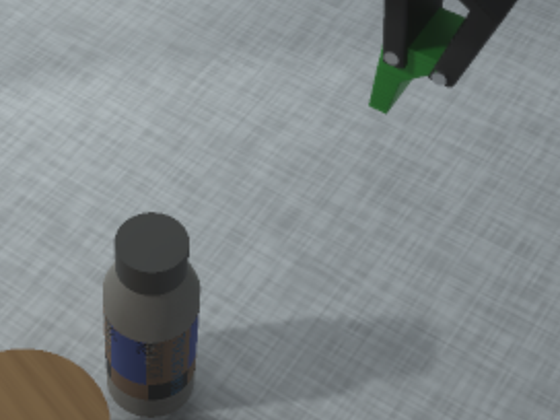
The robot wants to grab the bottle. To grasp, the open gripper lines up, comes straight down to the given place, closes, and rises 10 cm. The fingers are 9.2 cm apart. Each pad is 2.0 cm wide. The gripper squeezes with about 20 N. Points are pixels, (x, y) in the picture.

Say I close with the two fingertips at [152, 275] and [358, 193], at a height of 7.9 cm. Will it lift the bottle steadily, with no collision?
No
